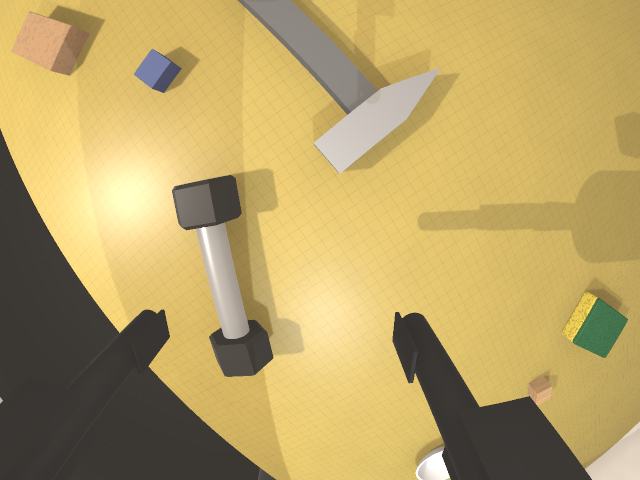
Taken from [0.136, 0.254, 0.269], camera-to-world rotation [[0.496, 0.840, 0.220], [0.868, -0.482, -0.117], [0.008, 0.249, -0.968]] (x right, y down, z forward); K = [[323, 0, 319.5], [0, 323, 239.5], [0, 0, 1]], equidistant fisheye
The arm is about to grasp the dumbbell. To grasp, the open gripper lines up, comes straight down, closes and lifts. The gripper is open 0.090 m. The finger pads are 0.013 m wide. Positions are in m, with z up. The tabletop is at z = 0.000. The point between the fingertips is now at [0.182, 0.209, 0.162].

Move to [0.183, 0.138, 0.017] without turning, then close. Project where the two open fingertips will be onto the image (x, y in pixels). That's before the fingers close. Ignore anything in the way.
[179, 276] and [278, 278]

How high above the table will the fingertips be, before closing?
0.017 m

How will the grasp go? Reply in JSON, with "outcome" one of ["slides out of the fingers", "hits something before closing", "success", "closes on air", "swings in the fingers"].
{"outcome": "success"}

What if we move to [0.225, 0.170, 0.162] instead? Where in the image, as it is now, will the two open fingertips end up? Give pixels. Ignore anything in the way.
[169, 418] and [352, 428]

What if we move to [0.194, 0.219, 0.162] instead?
[200, 337] and [425, 336]

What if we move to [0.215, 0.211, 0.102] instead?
[243, 317] and [396, 316]

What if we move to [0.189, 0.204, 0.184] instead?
[146, 370] and [400, 379]

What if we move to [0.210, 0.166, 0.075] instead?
[198, 319] and [326, 322]

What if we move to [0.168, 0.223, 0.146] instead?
[185, 267] and [399, 267]

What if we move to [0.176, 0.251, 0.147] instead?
[247, 253] and [464, 251]
